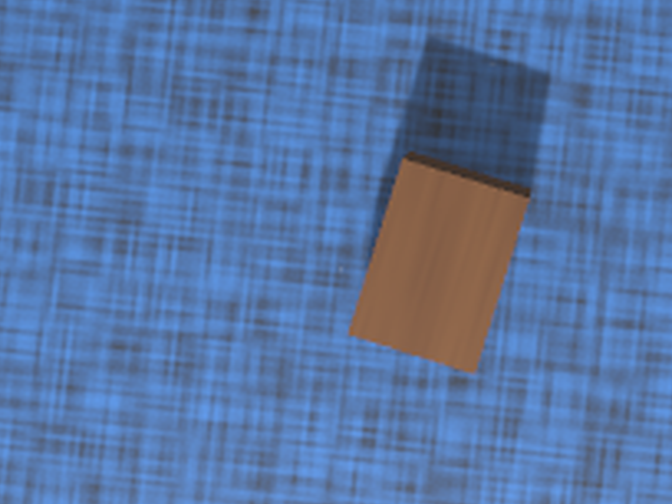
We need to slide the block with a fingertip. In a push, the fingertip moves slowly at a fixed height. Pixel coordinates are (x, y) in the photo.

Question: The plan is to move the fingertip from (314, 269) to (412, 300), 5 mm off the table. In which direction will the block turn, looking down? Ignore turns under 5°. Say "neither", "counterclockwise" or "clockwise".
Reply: counterclockwise
